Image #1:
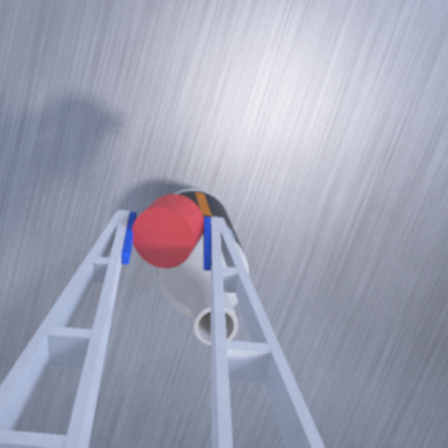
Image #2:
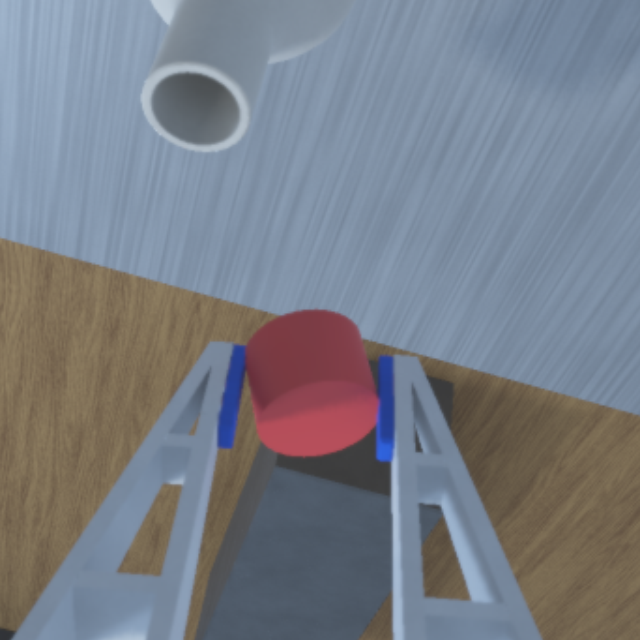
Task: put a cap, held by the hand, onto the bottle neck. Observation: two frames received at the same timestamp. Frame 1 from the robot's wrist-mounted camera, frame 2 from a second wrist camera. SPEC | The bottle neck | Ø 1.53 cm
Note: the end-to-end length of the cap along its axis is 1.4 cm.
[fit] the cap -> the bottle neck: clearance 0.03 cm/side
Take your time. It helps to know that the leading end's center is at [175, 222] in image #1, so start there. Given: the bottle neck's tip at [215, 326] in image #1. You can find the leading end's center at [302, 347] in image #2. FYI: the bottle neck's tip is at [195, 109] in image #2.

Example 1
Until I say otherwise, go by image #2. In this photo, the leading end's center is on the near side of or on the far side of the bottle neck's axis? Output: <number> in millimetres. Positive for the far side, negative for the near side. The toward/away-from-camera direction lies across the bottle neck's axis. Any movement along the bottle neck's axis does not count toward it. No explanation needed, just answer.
35.8
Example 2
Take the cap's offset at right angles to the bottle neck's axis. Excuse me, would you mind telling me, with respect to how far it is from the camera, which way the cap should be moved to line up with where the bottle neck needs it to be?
Nearer the camera
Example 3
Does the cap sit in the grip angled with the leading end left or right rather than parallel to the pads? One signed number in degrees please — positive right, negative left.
-14
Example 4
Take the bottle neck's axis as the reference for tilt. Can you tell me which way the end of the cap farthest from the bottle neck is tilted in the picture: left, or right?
Right
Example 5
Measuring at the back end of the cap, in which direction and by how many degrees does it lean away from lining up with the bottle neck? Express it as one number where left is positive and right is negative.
-18°
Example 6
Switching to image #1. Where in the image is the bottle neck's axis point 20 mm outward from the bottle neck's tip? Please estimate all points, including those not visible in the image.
[224, 361]
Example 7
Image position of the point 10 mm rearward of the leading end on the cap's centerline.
[166, 233]
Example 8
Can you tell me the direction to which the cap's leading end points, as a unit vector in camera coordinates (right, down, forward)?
[0.28, -0.23, 0.93]
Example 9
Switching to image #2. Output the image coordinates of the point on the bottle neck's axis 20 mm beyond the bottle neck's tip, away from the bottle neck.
[160, 209]
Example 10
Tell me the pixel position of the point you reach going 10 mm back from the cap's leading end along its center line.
[314, 398]
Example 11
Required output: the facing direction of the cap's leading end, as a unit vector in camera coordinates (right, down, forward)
[-0.18, -0.71, 0.68]
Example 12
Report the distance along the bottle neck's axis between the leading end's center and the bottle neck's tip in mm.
6.4 mm
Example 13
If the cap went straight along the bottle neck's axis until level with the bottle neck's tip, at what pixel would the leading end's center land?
[308, 317]
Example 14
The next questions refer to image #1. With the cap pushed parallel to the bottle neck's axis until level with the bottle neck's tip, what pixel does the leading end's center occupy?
[174, 215]
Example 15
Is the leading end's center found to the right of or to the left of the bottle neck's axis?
left
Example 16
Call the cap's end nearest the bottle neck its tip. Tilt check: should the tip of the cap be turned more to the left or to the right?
left
